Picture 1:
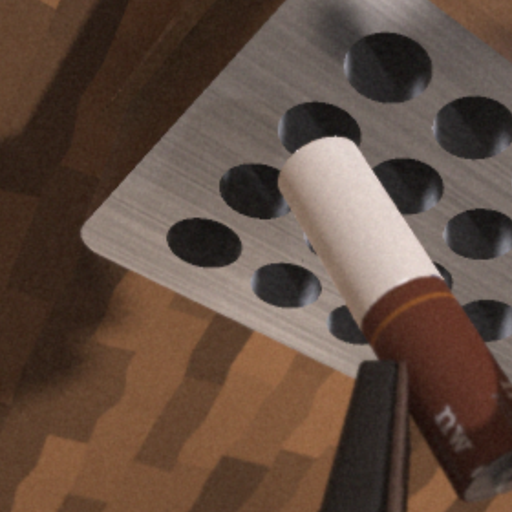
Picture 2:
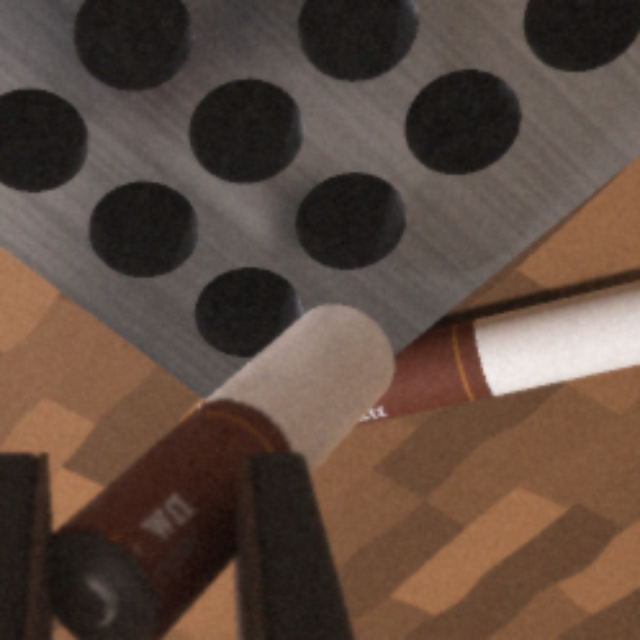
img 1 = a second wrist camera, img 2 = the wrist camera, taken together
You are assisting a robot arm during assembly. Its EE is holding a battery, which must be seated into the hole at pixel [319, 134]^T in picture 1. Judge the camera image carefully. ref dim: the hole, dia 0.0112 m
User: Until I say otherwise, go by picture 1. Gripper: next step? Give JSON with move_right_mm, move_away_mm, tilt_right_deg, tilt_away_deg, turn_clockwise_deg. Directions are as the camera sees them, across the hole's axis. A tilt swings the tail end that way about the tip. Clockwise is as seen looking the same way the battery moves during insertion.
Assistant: {"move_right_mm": -0.4, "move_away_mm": 7.0, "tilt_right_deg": -31, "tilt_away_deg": -1, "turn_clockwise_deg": 0}
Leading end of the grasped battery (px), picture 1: (317, 167)
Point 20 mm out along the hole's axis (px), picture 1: (302, 244)
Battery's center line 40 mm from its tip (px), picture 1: (486, 440)
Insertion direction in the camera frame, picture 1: [0.00, -0.73, 0.68]
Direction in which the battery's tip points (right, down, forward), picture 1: [-0.50, -0.72, 0.48]
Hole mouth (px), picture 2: (350, 222)
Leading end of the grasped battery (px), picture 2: (343, 354)
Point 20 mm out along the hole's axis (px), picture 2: (379, 333)
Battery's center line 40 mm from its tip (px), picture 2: (127, 566)
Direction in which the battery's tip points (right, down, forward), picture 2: [0.50, -0.33, 0.80]
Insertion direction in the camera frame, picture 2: [0.00, -0.52, 0.85]
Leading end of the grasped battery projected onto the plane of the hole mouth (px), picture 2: (326, 279)
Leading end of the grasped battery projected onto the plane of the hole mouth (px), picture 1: (328, 94)
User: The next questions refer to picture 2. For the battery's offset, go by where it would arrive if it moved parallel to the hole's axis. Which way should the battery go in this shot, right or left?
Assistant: It should go right.
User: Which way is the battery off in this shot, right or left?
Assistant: It's off to the left.
